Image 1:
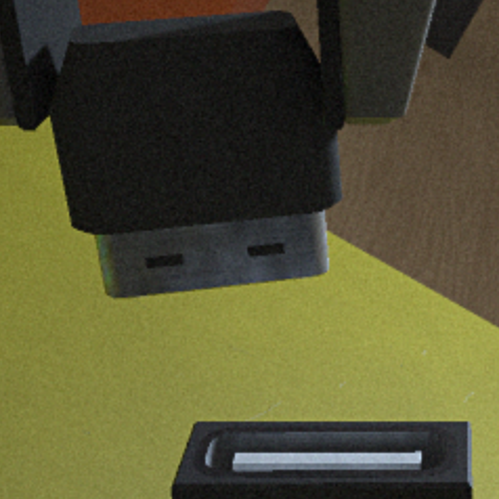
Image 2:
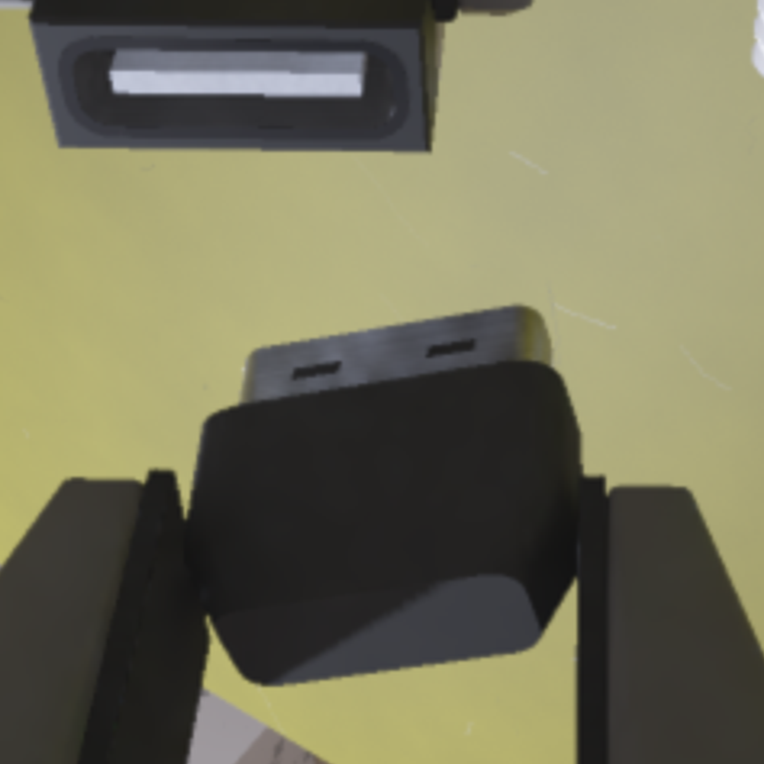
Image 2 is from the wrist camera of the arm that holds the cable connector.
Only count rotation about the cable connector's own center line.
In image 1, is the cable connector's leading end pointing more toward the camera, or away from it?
Away
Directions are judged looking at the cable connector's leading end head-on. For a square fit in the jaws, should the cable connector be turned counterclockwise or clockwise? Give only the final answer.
Counterclockwise
